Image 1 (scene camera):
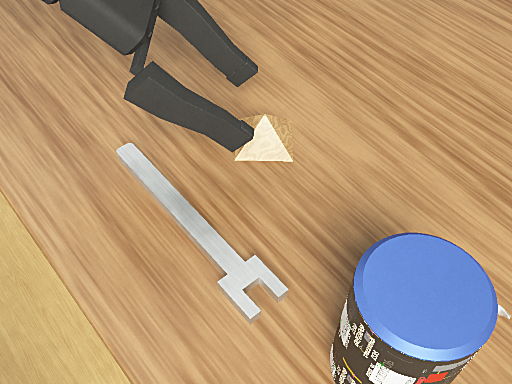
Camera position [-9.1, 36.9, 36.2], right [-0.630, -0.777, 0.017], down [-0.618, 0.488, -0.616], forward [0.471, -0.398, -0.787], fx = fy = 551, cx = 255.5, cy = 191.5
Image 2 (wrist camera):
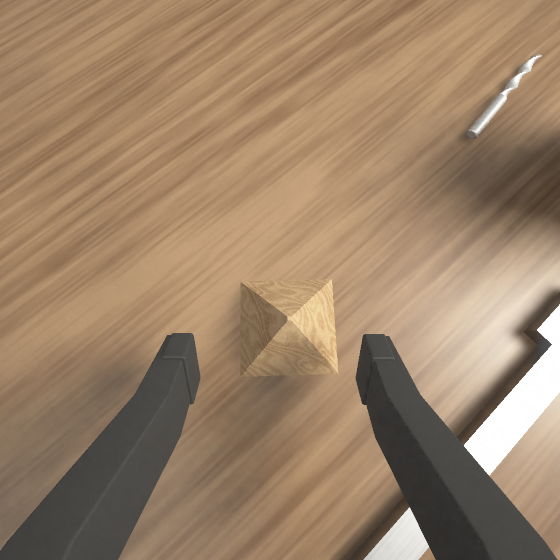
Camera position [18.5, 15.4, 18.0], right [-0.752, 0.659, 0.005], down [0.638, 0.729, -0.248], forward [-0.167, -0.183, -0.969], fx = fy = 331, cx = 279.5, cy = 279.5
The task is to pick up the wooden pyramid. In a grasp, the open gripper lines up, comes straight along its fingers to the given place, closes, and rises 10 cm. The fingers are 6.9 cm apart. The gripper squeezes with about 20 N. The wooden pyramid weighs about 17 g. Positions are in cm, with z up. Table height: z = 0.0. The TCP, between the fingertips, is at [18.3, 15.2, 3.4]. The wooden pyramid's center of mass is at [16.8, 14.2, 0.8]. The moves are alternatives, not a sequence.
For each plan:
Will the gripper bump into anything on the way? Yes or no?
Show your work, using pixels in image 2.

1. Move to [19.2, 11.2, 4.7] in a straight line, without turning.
Path of the gripper's tip: [278, 357] to [197, 294]
Height above the table: 3.4 cm to 4.7 cm
Nothing is in the way.
Answer: No

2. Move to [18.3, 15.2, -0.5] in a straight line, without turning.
Path of the gripper's tip: [278, 357] to [278, 358]
Height above the table: 3.4 cm to -0.5 cm
After 2.6 cm, a finger hits the table at [196, 377].
Answer: Yes
